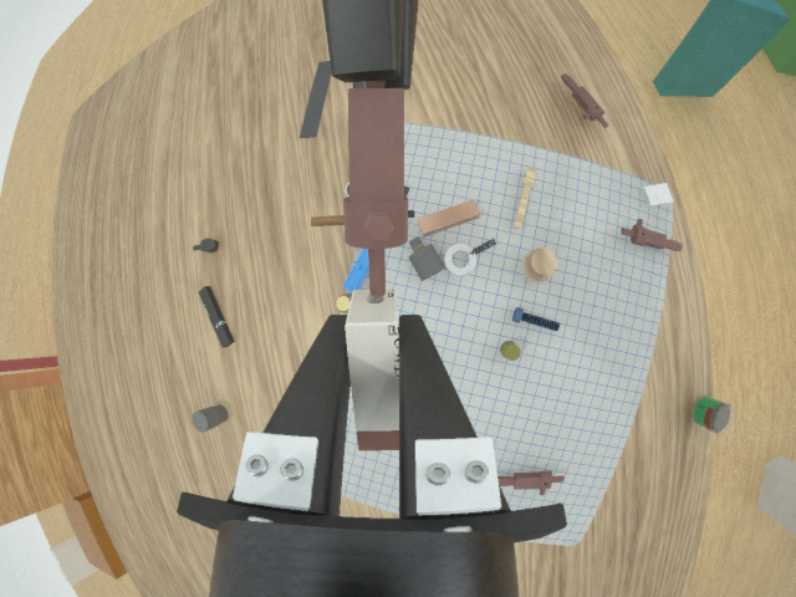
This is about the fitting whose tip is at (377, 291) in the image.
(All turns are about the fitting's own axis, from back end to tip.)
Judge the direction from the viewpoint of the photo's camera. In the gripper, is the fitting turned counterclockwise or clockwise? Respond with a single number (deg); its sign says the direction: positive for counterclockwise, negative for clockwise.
16

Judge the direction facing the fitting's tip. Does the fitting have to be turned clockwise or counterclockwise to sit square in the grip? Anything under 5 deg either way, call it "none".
Counterclockwise

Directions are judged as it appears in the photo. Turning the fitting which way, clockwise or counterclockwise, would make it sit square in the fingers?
Clockwise
